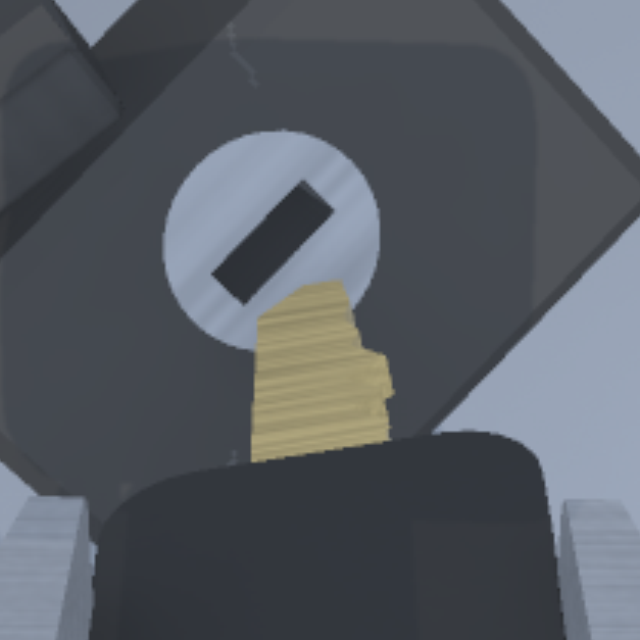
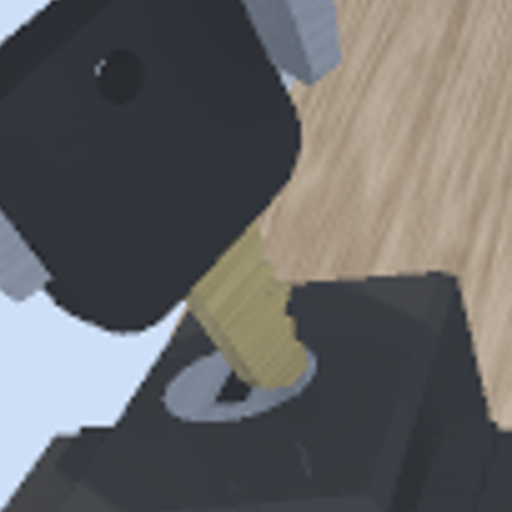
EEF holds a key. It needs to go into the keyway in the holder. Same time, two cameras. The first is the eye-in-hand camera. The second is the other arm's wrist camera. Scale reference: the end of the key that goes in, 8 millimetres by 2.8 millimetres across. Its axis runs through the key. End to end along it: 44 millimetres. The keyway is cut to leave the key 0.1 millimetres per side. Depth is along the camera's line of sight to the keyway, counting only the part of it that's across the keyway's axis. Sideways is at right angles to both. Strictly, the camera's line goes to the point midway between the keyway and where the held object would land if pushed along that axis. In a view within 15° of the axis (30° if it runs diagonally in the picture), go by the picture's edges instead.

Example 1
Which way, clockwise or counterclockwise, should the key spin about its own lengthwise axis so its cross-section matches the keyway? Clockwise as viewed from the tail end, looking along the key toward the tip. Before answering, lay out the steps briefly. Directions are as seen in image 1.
Across its tip, its midline runs from (307, 304) to (344, 298)
Matched to the keyway, that would run from (311, 312) to (340, 290)
So it's rolled about 30° clockwise
So: counterclockwise

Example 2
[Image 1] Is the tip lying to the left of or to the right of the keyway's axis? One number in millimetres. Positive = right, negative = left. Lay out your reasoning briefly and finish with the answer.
Tip at (326, 301), keyway at (273, 242)
Gap along the axis ≈ 0.9 mm
Pushed straight in, it lands at (322, 298)
Its miss has a component of 48.9 px right
Scale that way ≈ 15.43 px/mm
Offset = 48.9 / 15.43 = 3.2 mm
So: 3.2

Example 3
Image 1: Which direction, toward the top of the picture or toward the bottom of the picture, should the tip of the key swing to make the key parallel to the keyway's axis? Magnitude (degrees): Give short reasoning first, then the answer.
Tip at (326, 301)
30 mm back along its center line: (324, 593)
If it were straight, that would be at (495, 437)
The difference has a component of 156.4 px toward the bottom of the picture
At about 18.31 px/mm, that's 156.4 / 18.31 = 8.5 mm
Its tail end leans asin(8.5 / 30) = 16° that way, so its tip points toward the top of the picture
So: down, 16 degrees

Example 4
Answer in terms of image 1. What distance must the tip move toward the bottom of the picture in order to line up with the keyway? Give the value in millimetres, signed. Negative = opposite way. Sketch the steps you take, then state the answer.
Tip at (326, 301), keyway at (273, 242)
Gap along the axis ≈ 0.9 mm
Pushed straight in, it lands at (322, 298)
Its miss has a component of 59.4 px toward the bottom of the picture
Scale that way ≈ 15.62 px/mm
Offset = 59.4 / 15.62 = 3.8 mm
So: -3.8

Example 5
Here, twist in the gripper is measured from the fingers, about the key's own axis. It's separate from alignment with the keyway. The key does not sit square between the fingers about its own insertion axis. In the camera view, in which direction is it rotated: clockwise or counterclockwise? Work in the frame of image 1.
Counterclockwise

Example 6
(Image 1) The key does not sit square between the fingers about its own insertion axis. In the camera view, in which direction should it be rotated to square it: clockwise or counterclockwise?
Clockwise

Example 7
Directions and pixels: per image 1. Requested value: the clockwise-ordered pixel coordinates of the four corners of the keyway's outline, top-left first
(302, 177), (335, 210), (243, 306), (210, 273)

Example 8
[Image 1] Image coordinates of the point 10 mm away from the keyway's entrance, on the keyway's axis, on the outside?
(319, 278)

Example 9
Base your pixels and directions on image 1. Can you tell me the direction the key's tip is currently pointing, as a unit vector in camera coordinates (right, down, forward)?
[0.00, -0.54, 0.84]

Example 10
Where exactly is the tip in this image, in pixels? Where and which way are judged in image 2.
(289, 370)

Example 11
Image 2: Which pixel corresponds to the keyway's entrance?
(241, 380)

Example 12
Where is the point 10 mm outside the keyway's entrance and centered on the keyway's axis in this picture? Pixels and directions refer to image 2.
(209, 291)

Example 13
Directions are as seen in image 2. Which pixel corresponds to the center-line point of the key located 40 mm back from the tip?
(92, 58)

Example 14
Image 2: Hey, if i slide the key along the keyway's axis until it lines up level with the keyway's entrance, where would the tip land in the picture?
(291, 377)

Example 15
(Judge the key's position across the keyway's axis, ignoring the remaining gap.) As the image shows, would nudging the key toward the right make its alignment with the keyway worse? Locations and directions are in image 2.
Yes

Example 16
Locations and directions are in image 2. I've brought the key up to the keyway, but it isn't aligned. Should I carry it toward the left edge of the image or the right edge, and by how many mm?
The left edge, 4.4 mm
